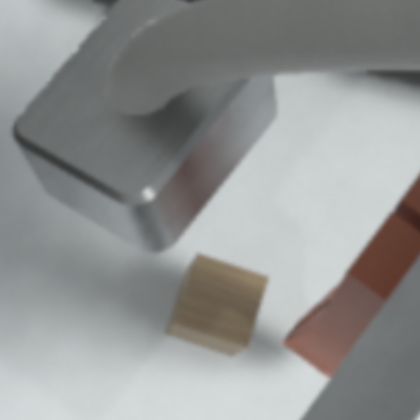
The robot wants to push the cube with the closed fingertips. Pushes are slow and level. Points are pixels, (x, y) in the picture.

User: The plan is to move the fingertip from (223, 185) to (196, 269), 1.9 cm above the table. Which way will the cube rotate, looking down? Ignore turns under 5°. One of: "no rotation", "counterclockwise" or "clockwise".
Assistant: counterclockwise
